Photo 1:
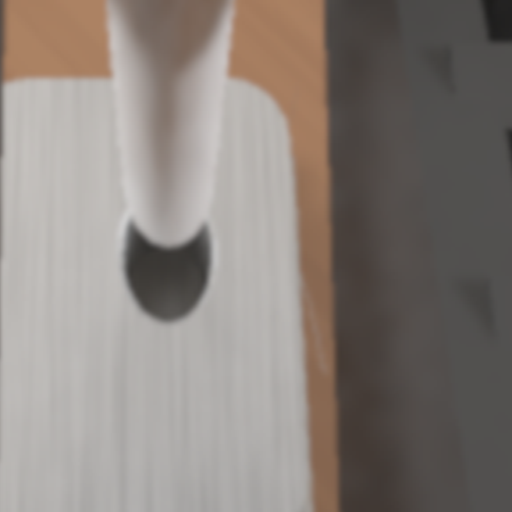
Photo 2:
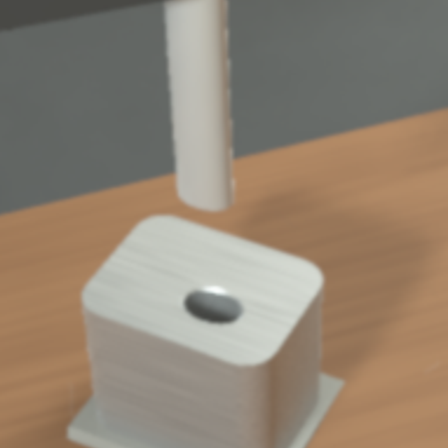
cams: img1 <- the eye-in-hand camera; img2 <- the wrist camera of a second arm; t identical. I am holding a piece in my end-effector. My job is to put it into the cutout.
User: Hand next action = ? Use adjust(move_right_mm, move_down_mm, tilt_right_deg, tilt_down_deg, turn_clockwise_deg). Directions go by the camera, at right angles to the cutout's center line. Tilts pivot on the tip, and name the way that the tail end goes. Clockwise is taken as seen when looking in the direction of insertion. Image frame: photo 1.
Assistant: adjust(0.0, -0.4, 0, 0, 0)
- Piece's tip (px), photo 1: (168, 174)
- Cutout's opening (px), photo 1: (167, 251)
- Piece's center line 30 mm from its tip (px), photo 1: (169, 50)
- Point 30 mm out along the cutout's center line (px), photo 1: (167, 167)
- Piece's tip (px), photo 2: (205, 197)
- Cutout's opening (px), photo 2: (212, 305)
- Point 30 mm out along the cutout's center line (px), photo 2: (207, 195)
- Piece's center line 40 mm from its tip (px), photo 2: (196, 24)
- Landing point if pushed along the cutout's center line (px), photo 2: (210, 305)
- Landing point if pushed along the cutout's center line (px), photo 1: (167, 256)
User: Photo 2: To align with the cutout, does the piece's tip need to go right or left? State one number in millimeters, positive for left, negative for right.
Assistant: 0
